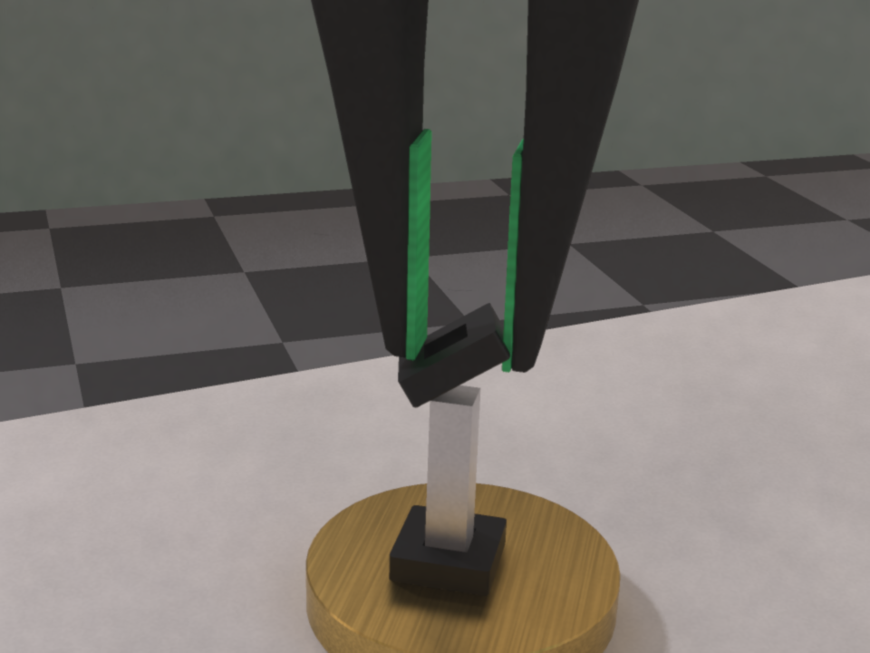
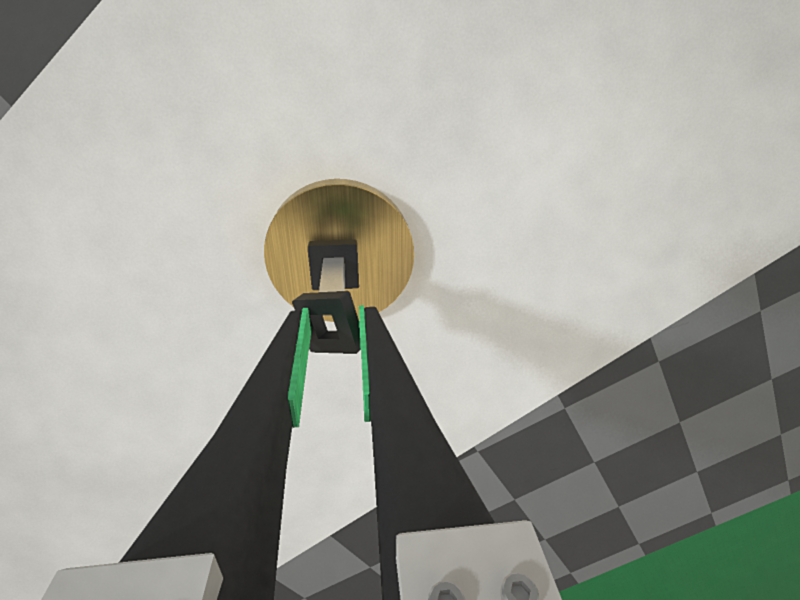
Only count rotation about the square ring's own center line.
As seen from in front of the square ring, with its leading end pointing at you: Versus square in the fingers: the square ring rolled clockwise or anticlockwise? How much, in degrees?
Clockwise, 16°
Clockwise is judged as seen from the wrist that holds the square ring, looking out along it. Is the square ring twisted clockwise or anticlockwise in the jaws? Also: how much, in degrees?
Anticlockwise, 16°
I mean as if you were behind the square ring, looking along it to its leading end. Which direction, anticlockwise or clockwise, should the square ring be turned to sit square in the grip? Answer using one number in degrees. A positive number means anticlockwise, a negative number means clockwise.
-16
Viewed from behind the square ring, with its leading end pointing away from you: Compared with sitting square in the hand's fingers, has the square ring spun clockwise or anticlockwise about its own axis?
Anticlockwise
